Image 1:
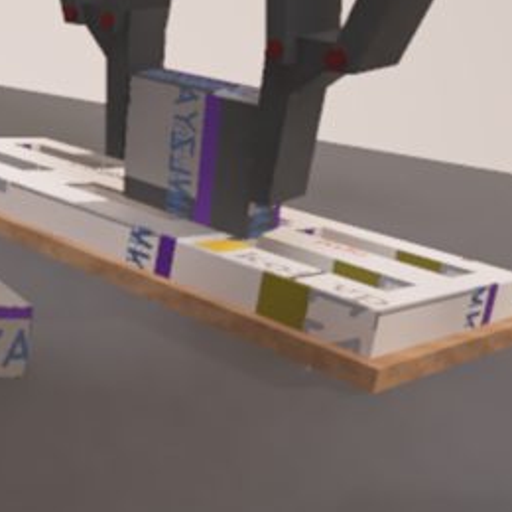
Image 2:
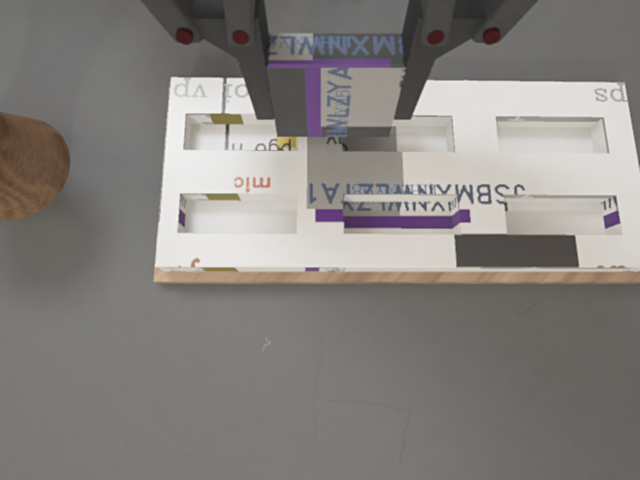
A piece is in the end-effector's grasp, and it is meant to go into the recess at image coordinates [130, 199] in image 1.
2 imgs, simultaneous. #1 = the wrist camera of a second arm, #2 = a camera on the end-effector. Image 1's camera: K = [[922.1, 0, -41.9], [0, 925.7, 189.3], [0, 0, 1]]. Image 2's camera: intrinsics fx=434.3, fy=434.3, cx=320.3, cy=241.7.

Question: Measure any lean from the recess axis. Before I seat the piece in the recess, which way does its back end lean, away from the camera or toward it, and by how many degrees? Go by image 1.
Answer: Toward the camera, by 8 degrees.
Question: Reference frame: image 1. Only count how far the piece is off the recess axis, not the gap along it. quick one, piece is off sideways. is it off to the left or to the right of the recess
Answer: to the right
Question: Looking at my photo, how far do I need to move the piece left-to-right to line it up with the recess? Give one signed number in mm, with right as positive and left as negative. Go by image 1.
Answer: -18.7 mm
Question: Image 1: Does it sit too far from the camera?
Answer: No.
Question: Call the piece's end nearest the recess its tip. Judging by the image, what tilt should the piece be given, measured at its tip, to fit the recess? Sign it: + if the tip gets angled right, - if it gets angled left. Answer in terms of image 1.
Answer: -5°
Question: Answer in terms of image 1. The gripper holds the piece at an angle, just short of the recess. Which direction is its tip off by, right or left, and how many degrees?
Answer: Right, 5 degrees
